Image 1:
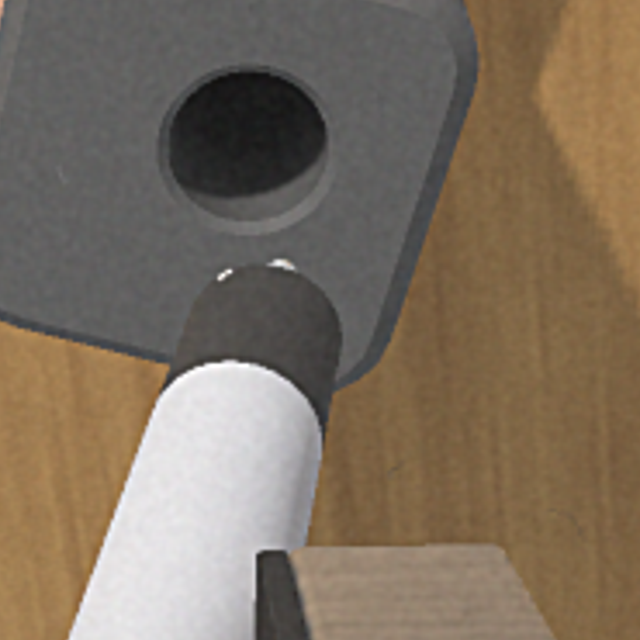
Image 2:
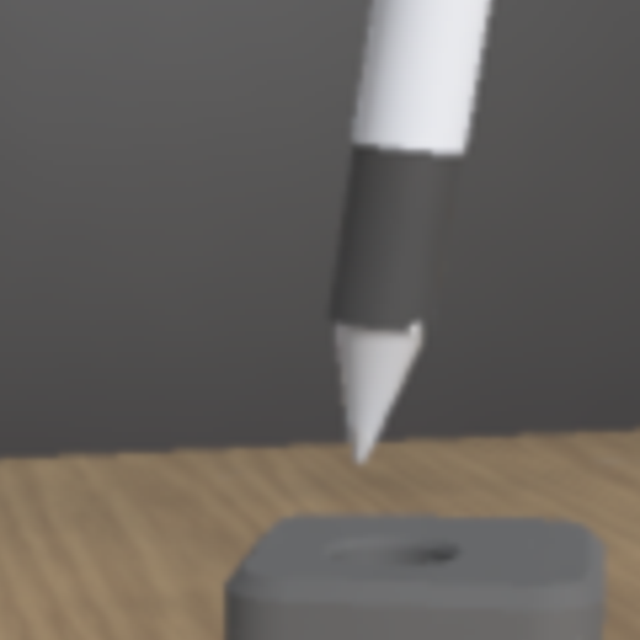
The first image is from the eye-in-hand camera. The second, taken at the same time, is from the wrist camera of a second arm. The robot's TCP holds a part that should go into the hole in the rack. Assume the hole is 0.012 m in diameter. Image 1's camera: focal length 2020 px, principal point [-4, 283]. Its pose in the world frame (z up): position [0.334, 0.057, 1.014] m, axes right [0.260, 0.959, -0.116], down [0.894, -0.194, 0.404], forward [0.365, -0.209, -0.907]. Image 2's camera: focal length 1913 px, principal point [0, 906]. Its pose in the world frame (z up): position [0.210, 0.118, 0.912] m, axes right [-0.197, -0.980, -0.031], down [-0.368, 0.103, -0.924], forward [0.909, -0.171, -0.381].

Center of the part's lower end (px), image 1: [283, 265]
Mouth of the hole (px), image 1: [247, 151]
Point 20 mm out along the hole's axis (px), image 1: [246, 256]
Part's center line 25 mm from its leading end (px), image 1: [242, 412]
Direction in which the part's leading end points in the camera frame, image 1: [0.23, -0.36, 0.90]
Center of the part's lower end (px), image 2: [358, 461]
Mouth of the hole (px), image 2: [391, 550]
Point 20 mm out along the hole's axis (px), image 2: [401, 337]
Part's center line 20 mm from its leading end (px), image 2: [391, 249]
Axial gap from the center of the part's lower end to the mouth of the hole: 7.7 mm
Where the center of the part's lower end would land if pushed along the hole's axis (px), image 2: [355, 538]
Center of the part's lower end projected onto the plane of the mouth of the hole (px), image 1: [282, 224]

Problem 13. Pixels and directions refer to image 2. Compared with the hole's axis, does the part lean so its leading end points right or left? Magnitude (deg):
7 deg left

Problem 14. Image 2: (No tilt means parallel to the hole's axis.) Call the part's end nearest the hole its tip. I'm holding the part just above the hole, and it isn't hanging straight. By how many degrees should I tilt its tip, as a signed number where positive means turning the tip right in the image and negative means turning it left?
7°

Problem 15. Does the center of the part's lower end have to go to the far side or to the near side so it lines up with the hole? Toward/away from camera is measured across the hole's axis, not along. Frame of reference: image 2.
Near side

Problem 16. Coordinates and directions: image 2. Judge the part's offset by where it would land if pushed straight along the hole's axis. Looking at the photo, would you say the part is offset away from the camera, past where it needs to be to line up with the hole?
Yes

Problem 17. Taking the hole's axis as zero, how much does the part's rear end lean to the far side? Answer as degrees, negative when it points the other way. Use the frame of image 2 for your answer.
-1

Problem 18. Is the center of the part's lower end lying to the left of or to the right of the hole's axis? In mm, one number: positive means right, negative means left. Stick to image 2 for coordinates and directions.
-3.5

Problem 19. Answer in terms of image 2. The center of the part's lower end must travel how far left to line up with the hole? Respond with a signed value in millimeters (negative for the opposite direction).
-3.5
